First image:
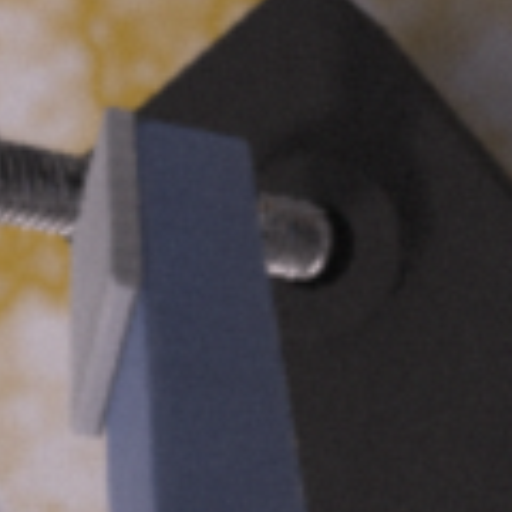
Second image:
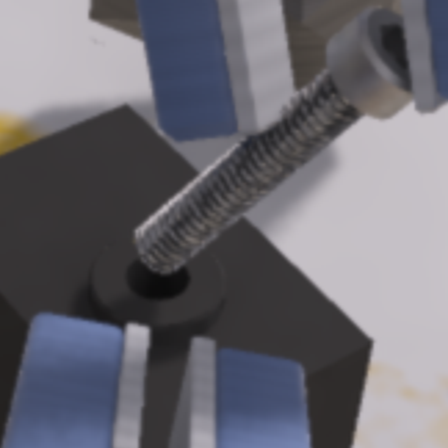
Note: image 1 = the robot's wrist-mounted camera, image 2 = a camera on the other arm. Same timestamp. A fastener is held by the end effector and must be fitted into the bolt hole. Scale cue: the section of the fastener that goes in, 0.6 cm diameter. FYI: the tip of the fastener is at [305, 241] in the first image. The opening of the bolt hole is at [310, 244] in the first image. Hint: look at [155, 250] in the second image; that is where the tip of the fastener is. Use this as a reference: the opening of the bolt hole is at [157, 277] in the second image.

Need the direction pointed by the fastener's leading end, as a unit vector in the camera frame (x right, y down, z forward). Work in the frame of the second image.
[-0.61, 0.39, 0.69]

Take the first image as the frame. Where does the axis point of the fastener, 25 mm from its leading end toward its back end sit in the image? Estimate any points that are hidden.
[60, 193]

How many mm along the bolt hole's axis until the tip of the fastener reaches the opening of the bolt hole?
4.1 mm

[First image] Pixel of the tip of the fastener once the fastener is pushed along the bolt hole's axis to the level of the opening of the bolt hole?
[315, 243]

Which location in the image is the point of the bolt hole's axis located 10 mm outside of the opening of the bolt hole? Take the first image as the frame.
[286, 239]

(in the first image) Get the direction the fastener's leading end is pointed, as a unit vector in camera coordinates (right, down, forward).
[0.76, 0.13, 0.63]

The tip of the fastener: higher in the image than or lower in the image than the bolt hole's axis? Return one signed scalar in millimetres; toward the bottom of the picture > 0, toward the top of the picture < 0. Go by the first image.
-0.1

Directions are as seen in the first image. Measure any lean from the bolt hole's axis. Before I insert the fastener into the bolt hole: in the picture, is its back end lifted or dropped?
Lifted

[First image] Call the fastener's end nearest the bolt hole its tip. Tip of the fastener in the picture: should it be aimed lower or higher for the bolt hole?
higher

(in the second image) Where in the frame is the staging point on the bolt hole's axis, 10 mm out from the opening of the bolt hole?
[161, 209]

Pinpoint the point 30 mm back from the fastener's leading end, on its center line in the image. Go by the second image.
[335, 100]

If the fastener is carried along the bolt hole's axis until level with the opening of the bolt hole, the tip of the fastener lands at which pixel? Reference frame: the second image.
[154, 277]

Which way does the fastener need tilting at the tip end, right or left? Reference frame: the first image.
Left

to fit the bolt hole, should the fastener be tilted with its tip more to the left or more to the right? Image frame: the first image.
left

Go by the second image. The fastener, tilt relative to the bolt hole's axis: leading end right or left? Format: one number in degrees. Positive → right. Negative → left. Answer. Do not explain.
-33

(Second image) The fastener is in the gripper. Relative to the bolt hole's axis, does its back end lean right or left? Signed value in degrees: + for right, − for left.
33
